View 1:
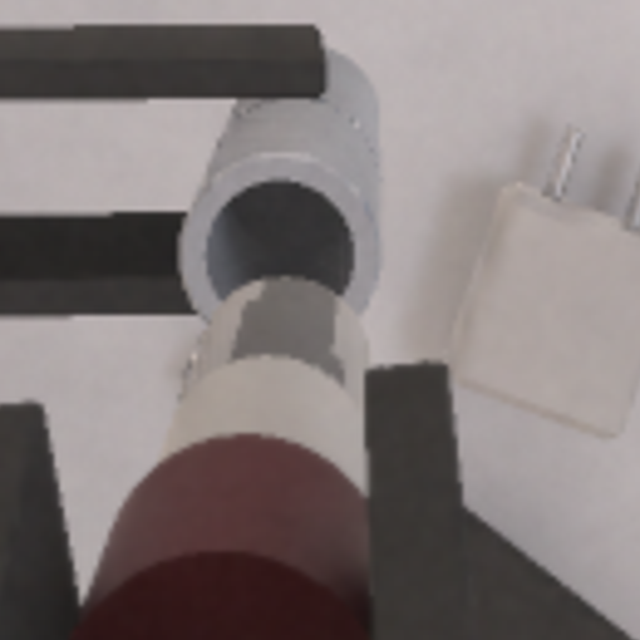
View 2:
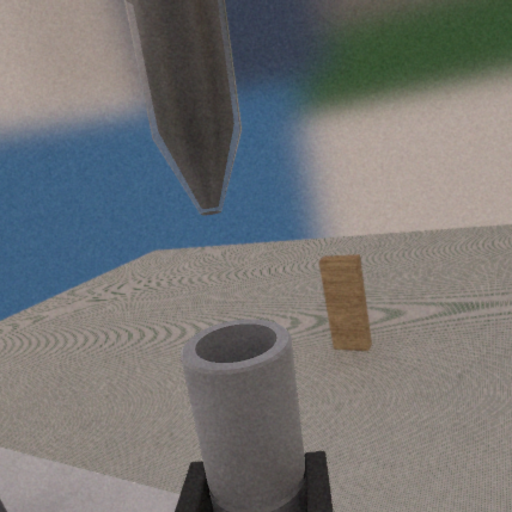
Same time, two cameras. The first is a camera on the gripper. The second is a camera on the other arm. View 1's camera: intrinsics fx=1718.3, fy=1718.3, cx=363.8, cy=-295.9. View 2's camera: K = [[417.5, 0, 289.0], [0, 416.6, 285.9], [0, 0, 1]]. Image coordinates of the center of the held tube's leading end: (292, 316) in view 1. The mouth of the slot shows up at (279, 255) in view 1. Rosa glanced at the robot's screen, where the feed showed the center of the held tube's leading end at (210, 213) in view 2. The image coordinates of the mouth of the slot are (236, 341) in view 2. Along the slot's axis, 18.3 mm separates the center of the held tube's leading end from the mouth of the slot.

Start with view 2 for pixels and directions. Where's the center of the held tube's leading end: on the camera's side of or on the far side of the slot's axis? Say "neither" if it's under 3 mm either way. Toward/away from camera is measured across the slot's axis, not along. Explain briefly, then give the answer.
View 2: leading end at (210, 213), slot at (236, 341)
View 1: leading end at (292, 316), slot at (279, 255)
Let g be the gap along the axis, d the offset away from view 2's camera, and s the offset to the right in view 2
s ≈ -0.6 mm
In view 2 it looks 17.3 mm out along the axis: 0.89 g + 0.45 d = 17.3
In view 1 it looks 1.7 mm across the axis (right is positive): 0.93 d + 0.38 s = 1.7
Solving: g = 18.4 mm, d = 2.1 mm
Final answer: neither
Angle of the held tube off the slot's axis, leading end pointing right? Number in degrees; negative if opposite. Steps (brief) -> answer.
Leading end at (210, 213)
20 mm back along its center line: (182, 41)
If it were straight, that would be at (182, 41)
The difference has a component of 0.3 px left
At about 8.79 px/mm, that's 0.3 / 8.79 = 0.0 mm
Its back end leans asin(0.0 / 20) = 0° that way
Final answer: 0
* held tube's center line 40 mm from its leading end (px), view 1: (243, 598)
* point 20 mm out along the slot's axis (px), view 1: (263, 338)
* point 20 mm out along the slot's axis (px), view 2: (213, 201)
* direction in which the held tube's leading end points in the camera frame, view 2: [0.10, 0.93, 0.35]
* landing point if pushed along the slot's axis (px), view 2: (231, 336)
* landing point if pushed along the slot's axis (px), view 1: (304, 243)
